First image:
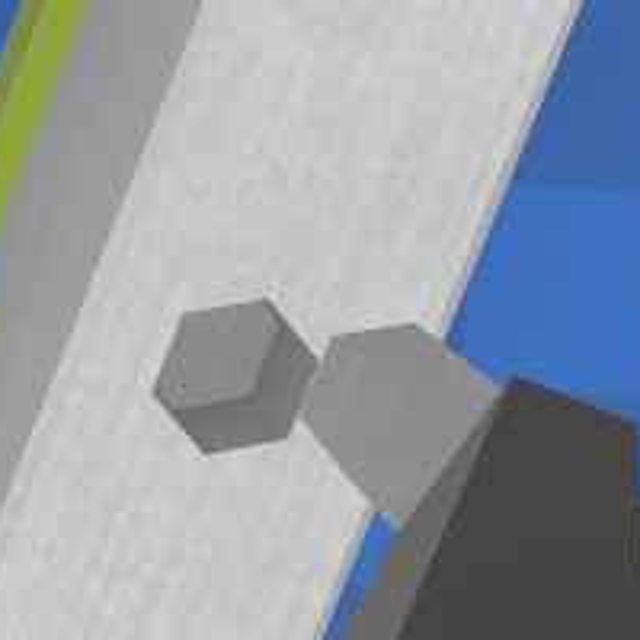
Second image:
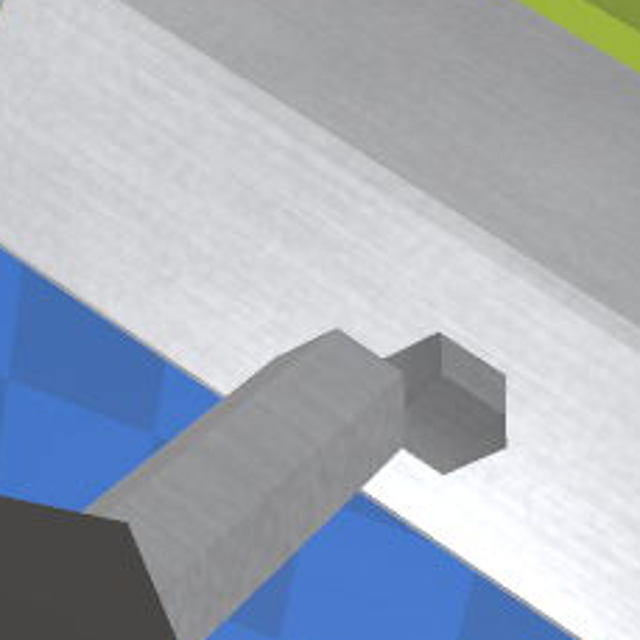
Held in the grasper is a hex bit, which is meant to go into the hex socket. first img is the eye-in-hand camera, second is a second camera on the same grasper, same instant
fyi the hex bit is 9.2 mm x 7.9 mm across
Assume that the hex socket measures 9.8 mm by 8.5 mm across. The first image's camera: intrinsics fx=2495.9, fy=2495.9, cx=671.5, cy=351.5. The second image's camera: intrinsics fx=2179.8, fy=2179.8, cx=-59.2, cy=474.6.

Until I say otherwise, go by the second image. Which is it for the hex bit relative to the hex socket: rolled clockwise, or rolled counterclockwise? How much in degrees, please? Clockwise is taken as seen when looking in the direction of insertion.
Clockwise, 1°
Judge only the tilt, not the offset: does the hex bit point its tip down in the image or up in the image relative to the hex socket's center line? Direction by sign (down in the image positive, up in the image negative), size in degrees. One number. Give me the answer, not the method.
0
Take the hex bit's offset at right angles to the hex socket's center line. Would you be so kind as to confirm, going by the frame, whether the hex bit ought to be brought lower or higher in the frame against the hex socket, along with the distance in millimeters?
Lower, 5.1 mm
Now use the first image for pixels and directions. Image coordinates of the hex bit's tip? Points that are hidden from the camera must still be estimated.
[379, 398]
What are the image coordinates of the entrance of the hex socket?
[236, 377]
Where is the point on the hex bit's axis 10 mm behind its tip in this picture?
[430, 445]
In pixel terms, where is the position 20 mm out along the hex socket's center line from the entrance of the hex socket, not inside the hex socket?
[315, 466]
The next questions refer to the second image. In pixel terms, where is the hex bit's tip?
[342, 398]
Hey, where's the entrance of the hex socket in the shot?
[440, 404]
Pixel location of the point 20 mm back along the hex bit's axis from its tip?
[186, 535]
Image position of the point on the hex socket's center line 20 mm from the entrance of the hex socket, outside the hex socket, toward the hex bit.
[309, 531]
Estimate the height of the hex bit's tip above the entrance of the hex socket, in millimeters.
12.9 mm
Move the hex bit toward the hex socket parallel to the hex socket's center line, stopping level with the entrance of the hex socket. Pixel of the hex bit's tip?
[425, 325]
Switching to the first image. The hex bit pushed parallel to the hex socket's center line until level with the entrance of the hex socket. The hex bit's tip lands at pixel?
[323, 346]
